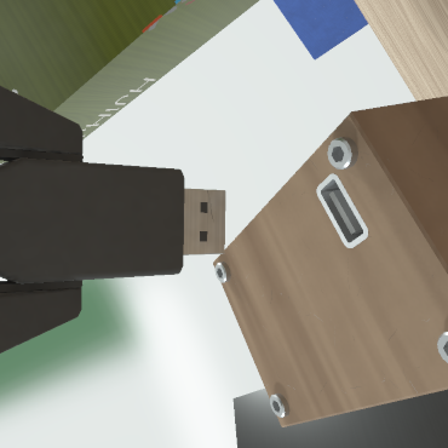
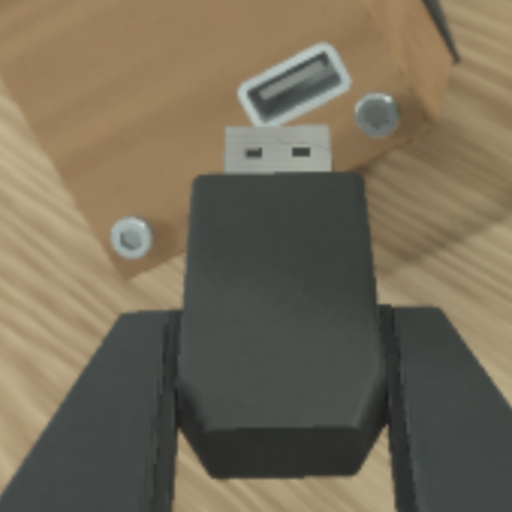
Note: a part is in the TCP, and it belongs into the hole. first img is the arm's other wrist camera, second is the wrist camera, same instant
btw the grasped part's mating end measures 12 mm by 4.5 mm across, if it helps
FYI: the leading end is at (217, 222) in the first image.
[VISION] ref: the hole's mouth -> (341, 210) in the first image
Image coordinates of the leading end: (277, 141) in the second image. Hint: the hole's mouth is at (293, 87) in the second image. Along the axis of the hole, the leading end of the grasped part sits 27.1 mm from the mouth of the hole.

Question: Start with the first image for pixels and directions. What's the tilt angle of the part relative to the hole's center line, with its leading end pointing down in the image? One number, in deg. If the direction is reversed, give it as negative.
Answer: +8
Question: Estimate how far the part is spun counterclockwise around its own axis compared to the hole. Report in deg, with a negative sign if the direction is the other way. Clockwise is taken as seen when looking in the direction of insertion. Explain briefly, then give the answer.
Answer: Across its leading end, its midline runs from (216, 253) to (217, 190)
Matched to the hole, that would run from (228, 249) to (206, 195)
So it's rolled about 30° clockwise
Answer: -30
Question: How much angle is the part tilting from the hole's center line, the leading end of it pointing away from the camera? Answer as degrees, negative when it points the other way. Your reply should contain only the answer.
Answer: +18
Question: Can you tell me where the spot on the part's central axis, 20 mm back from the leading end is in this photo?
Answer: (133, 221)
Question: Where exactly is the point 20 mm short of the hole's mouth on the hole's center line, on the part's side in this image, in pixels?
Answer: (253, 229)
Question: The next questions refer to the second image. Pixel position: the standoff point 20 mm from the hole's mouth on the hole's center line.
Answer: (265, 128)
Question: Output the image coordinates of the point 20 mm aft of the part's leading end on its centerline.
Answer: (279, 248)
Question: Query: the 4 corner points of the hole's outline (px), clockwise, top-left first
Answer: (244, 91), (325, 49), (343, 83), (263, 124)
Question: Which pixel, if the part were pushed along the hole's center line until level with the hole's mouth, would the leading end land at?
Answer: (313, 83)
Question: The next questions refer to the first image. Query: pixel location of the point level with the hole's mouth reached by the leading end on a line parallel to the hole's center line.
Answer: (337, 197)
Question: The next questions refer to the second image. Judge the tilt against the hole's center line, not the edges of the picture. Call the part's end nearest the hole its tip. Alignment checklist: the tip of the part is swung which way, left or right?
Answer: left
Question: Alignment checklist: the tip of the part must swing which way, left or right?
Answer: right
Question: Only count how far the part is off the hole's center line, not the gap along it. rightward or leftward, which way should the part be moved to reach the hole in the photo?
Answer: leftward
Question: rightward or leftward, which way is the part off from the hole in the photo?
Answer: rightward
